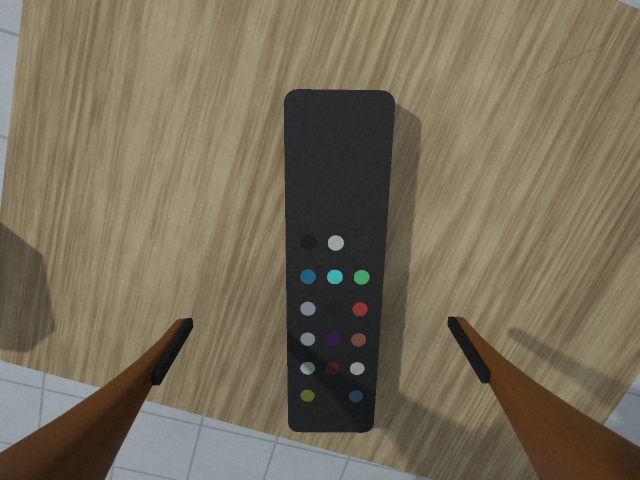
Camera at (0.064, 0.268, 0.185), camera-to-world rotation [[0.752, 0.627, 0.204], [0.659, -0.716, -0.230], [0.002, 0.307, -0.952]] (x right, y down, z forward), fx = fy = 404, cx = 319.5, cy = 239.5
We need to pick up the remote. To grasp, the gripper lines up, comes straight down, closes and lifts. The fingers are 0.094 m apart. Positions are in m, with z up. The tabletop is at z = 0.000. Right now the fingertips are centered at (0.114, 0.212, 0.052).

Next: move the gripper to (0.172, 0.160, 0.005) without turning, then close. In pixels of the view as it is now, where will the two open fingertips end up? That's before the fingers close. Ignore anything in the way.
(250, 405) and (425, 404)

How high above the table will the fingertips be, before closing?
0.005 m

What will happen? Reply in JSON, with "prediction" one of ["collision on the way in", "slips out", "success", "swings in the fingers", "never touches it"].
{"prediction": "success"}
